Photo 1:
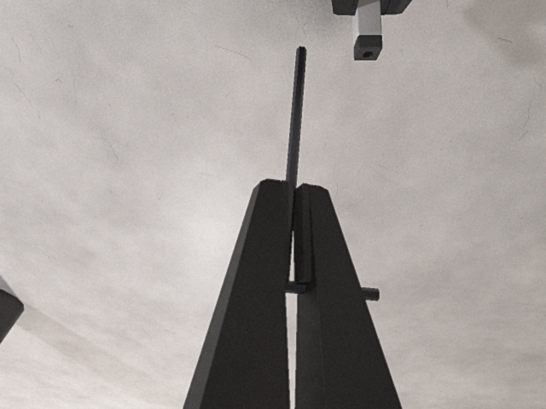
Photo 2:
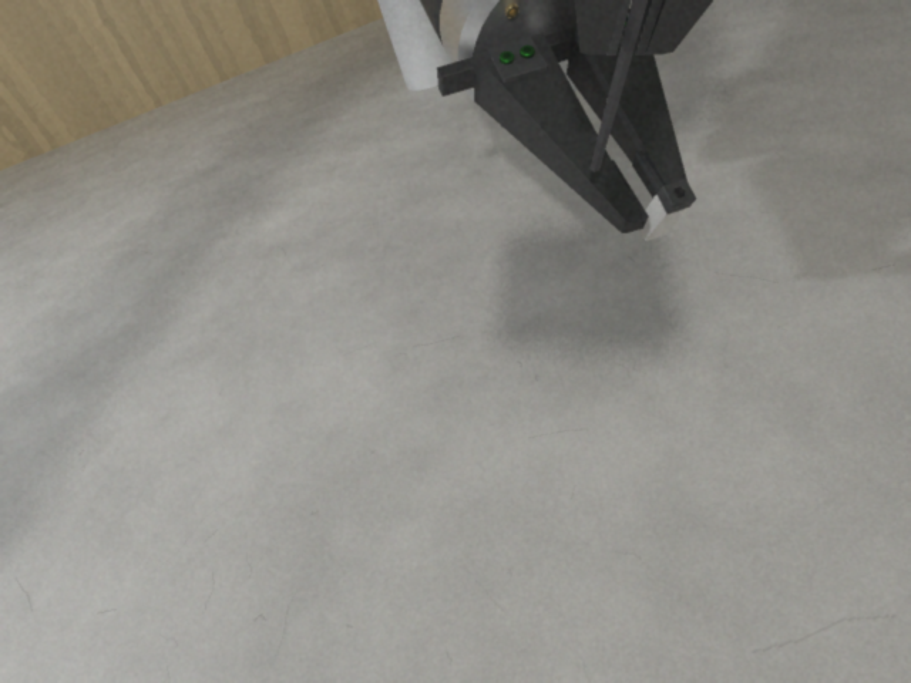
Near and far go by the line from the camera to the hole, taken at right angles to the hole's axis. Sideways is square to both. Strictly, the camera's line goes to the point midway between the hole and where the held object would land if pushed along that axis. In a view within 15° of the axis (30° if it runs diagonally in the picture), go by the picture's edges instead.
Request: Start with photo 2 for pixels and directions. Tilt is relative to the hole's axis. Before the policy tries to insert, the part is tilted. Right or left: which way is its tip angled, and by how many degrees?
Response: Right, 6 degrees
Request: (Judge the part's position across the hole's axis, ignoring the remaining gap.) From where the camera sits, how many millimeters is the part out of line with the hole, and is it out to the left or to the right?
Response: 25.2 mm, to the left
